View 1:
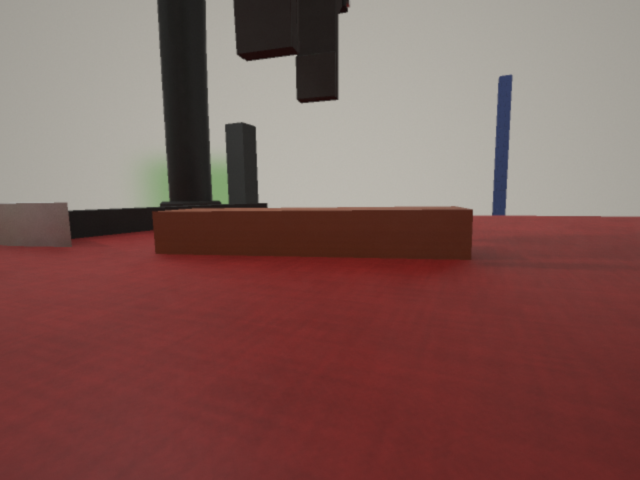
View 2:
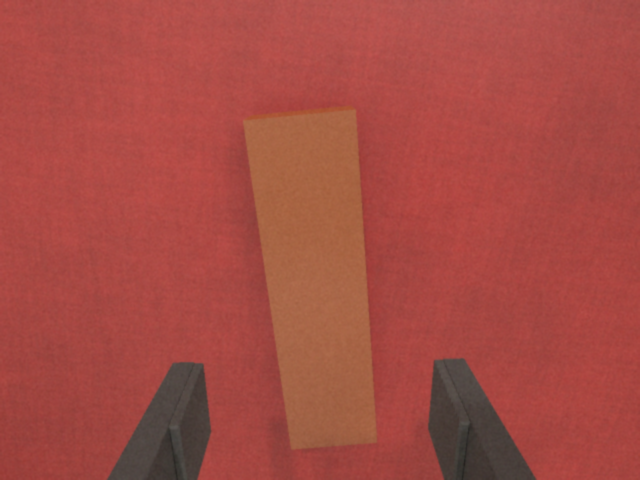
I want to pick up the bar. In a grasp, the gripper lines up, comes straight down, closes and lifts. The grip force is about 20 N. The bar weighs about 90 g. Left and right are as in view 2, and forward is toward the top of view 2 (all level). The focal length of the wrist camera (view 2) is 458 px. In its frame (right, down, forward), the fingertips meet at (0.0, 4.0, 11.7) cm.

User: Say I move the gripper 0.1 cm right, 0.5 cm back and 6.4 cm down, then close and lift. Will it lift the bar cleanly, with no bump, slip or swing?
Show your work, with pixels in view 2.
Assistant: Open fingertips: (247, 298) and (393, 296)
Their height above the table: 1.3 cm
Way in: clear.
The fingers overlap it by 0.7 cm from their tips.
Width at the pads: 3.8 cm
Once gripped, the pads press on it head-on.
Weight: about 90 g
Center of mass: (318, 291), 0.1 cm horizontally from the middle of where it's gripped
The pads can hold that.
Answer: Yes
